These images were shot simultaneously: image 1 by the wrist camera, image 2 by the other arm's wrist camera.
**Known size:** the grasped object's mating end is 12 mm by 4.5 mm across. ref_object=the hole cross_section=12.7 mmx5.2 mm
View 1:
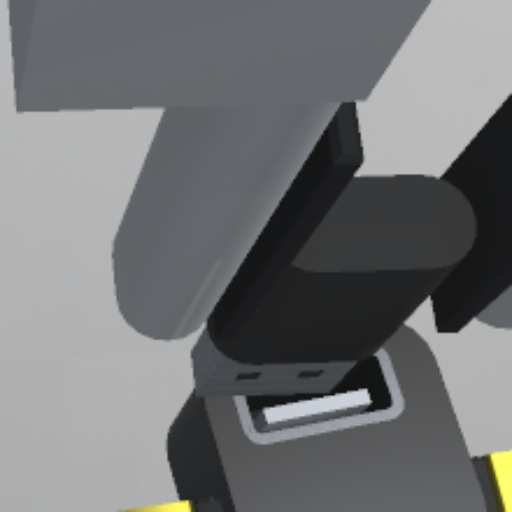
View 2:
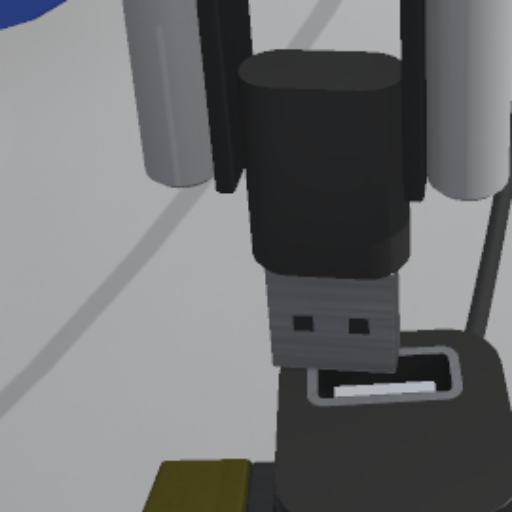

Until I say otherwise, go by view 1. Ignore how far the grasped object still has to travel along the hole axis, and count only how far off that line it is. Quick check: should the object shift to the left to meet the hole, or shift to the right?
It should shift to the right.

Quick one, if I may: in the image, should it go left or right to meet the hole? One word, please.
right

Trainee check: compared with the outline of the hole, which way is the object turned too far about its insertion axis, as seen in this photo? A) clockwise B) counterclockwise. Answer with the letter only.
A

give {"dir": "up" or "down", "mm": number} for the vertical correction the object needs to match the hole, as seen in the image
{"dir": "down", "mm": 2.0}

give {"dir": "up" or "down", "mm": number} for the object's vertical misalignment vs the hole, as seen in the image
{"dir": "up", "mm": 2.0}

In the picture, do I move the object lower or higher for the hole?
Move it lower in the picture.
